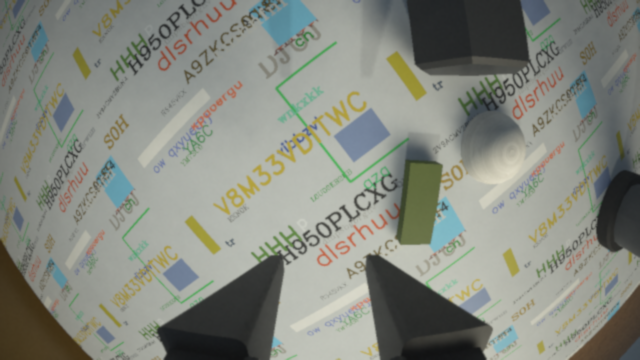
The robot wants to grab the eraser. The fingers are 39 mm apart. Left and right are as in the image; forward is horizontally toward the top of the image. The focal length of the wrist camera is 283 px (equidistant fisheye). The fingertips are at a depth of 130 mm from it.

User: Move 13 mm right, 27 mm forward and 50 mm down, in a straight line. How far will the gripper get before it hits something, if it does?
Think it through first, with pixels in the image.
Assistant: Path of the gripper's tip: [324, 263] to [345, 182]
Height above the table: 61 mm to 12 mm
Nothing is in the way.
Answer: All the way
